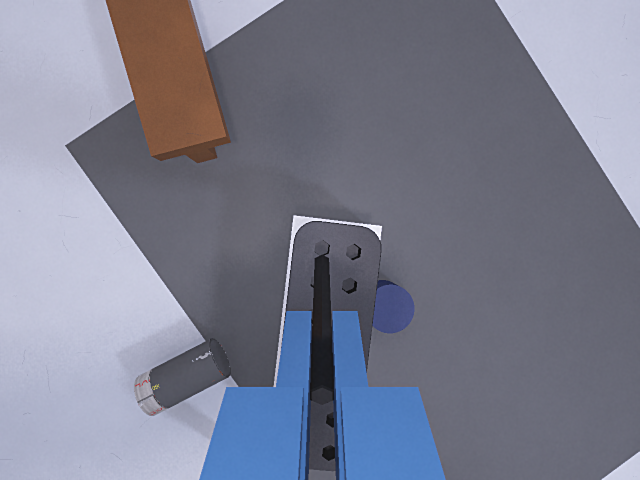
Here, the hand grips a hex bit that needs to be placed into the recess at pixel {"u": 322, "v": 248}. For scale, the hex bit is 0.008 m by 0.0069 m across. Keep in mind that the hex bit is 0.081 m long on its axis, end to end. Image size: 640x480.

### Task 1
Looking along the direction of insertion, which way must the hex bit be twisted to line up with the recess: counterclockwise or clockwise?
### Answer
clockwise

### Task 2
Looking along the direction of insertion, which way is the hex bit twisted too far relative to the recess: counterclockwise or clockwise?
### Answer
counterclockwise

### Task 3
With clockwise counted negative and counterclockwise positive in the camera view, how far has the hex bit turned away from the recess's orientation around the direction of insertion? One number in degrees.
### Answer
+8°

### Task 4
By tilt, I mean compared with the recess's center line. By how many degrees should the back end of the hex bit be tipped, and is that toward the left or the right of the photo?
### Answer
3°, toward the right.

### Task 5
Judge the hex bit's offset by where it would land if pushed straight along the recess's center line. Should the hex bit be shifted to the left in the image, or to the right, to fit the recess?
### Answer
It should be shifted to the right.

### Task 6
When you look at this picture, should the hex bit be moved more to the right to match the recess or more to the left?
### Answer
right

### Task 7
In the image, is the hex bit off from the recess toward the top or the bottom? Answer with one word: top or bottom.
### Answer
bottom

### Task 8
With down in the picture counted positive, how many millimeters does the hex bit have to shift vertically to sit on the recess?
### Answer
-5.8 mm

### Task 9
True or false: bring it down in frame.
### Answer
False

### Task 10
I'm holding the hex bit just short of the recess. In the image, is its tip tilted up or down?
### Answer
Up
